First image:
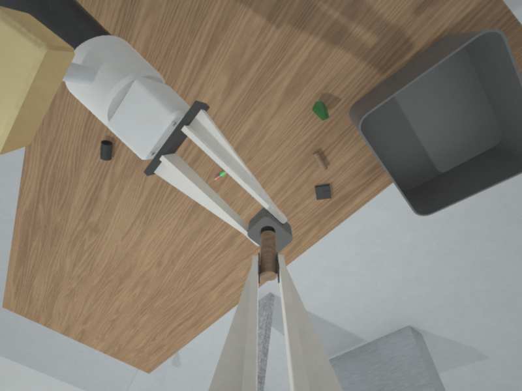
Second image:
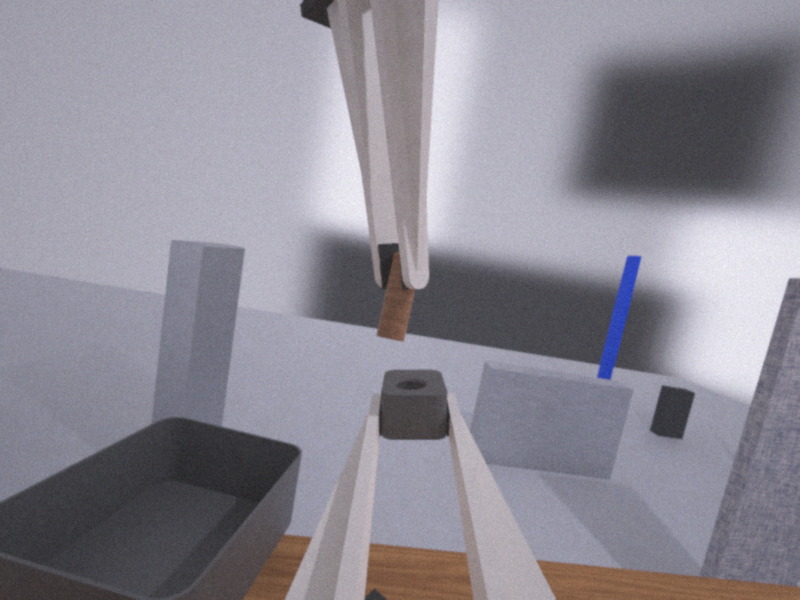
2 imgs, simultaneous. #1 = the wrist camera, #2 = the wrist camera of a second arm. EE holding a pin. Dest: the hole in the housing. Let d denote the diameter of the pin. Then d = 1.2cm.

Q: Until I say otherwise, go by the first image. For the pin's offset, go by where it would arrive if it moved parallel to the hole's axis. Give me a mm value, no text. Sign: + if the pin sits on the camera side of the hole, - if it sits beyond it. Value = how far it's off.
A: 11.5
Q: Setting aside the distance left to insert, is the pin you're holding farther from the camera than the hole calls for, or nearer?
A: Nearer
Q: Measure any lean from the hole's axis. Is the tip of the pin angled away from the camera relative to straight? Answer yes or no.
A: no
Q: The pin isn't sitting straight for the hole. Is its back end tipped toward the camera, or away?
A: Away
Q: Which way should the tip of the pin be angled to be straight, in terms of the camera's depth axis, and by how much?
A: Away from the camera, 16°
